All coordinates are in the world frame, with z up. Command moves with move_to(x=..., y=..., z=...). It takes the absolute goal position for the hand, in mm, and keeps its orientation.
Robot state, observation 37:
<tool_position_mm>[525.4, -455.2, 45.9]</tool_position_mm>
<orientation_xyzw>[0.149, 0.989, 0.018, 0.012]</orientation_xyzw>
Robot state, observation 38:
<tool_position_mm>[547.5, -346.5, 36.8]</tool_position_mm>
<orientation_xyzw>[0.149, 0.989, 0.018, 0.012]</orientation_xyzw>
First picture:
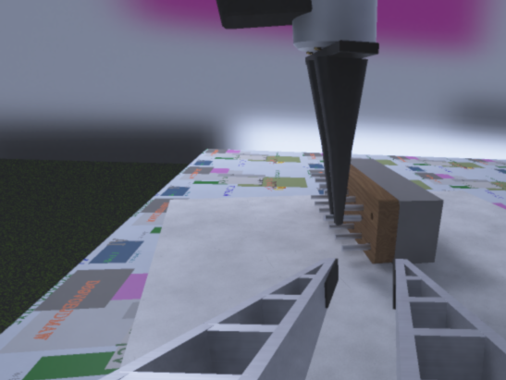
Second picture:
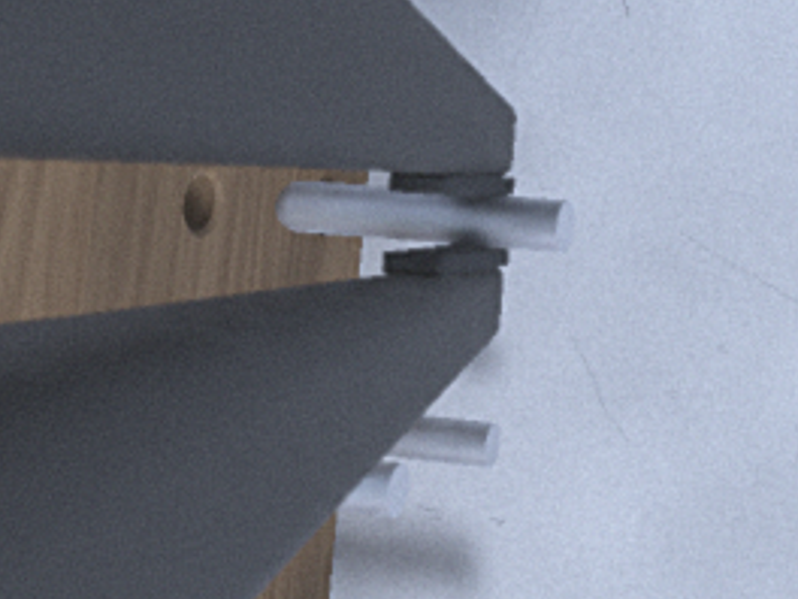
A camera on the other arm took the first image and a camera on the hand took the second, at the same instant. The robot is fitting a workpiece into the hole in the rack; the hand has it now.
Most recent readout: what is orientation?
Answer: [0.149, 0.989, 0.018, 0.012]

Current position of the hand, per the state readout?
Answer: [547.5, -346.5, 36.8]

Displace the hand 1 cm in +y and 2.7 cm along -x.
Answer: move_to(x=520.5, y=-336.5, z=36.8)
